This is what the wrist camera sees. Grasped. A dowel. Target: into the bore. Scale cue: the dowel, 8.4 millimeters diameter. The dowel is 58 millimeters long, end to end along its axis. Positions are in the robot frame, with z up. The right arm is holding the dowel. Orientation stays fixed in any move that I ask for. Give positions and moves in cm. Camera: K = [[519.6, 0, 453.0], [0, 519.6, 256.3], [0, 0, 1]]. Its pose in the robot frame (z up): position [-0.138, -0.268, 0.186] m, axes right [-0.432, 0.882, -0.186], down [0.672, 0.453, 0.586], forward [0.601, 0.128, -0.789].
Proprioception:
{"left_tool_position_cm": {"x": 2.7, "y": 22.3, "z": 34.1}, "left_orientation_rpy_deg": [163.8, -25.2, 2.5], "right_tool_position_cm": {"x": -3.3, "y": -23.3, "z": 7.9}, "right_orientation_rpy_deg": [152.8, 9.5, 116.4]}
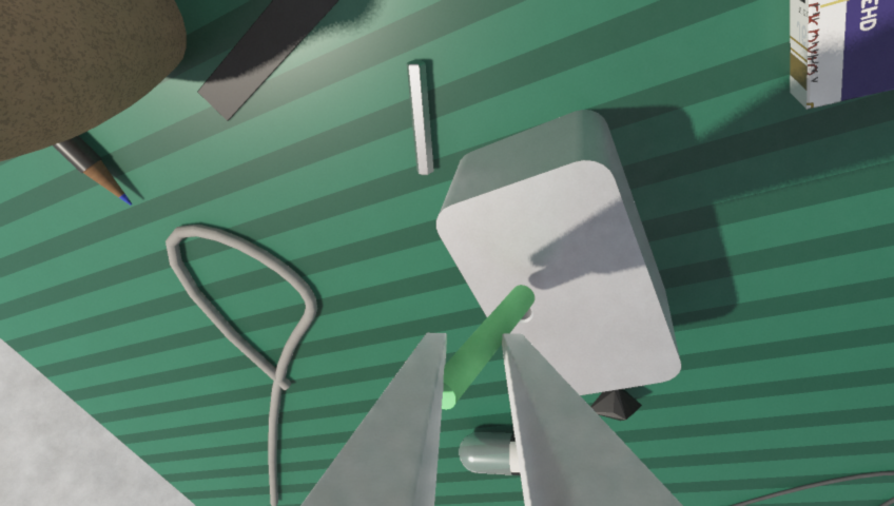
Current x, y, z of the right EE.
{"x": -3.3, "y": -23.3, "z": 7.9}
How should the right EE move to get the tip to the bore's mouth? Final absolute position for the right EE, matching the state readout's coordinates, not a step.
{"x": -1.8, "y": -22.7, "z": 7.0}
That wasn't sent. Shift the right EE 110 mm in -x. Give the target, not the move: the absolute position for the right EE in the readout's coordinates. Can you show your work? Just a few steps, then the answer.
Now at {"x": -3.3, "y": -23.3, "z": 7.9}
Move by {"x": -11.0, "y": 0.0, "z": 0.0}
x: -3.3 - 11.0 = -14.3
y: -23.3 + 0.0 = -23.3
z: 7.9 + 0.0 = 7.9
So: {"x": -14.3, "y": -23.3, "z": 7.9}
